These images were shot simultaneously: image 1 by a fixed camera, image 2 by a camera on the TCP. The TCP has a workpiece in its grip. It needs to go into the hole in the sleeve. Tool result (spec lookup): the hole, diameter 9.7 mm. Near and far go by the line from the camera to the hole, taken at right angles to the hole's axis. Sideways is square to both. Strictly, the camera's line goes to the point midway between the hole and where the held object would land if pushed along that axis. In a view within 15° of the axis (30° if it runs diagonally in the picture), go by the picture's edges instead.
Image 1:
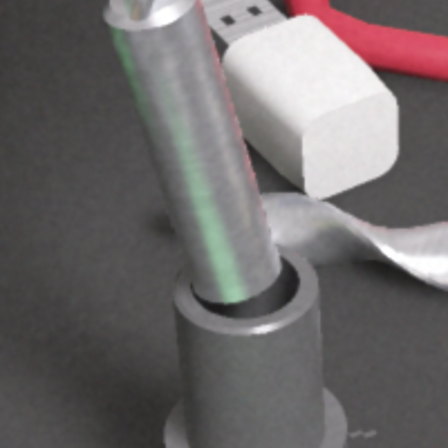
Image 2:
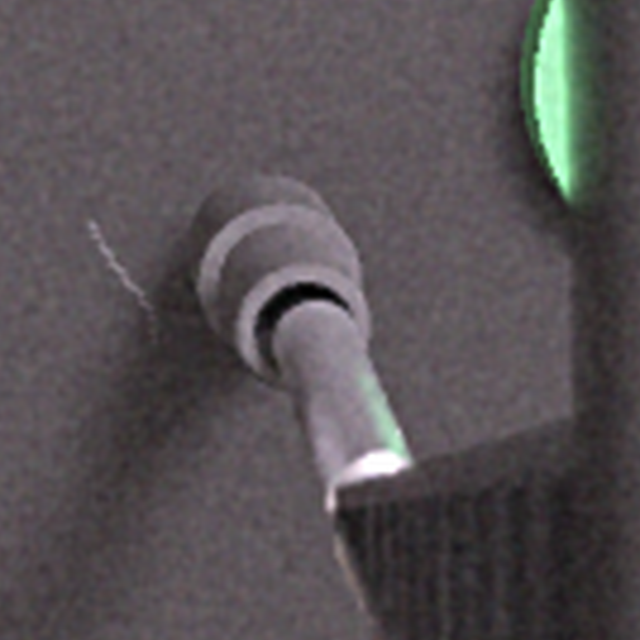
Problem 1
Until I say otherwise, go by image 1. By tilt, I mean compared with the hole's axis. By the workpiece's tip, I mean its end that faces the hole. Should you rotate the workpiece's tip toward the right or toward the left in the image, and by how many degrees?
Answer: Toward the left, 11°
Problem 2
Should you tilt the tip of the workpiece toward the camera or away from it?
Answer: away
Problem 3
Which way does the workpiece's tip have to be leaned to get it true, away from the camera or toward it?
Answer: Away
